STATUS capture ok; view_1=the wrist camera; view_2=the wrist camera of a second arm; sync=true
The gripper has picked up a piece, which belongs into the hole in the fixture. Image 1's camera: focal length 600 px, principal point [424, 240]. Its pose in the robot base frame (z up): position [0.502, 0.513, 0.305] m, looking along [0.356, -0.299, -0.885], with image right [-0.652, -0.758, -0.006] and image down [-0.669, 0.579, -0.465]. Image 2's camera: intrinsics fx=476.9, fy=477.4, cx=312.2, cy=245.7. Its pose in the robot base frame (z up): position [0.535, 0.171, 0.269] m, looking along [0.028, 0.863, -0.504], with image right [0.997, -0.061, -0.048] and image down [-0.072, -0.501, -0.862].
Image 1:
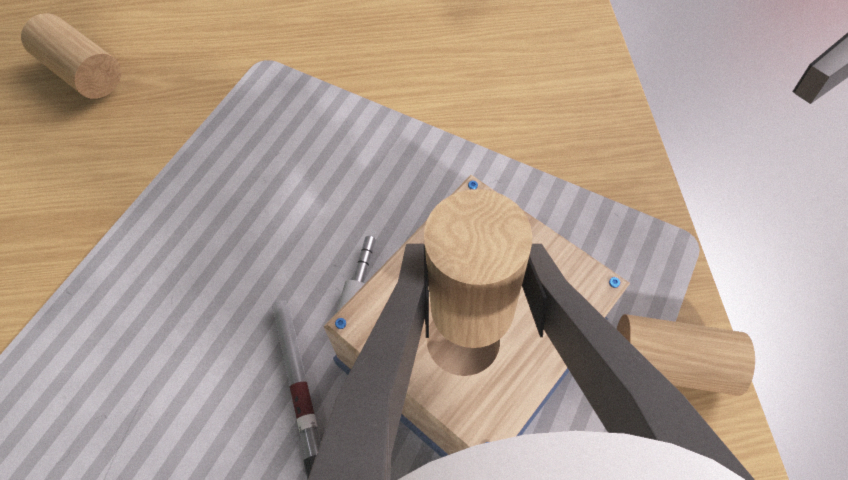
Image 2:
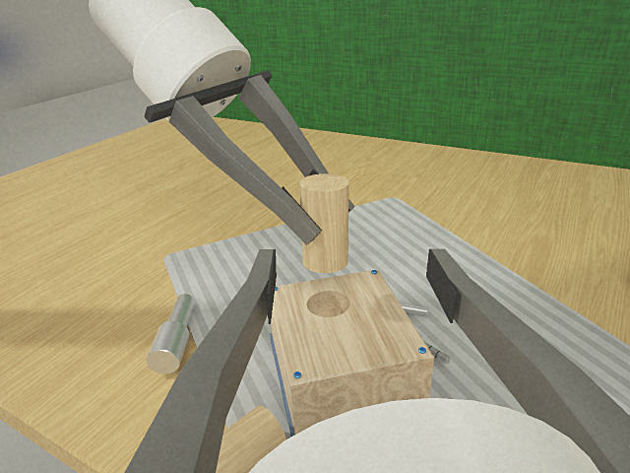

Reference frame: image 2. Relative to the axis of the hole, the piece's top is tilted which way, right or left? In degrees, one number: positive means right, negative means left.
+1
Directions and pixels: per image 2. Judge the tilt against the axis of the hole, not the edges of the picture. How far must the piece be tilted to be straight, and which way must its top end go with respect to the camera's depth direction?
2 degrees, top end toward the camera
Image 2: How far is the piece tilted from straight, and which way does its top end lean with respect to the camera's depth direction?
2 degrees, top end away from the camera
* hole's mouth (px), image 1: [463, 339]
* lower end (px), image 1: [472, 307]
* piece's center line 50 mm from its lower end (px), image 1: [477, 246]
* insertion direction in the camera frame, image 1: [0.01, 0.47, 0.89]
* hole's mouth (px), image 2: [328, 303]
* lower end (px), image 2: [325, 261]
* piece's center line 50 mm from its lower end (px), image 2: [324, 193]
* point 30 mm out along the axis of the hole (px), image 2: [326, 268]
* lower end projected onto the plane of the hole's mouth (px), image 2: [327, 304]
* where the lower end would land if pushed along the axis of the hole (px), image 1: [466, 339]
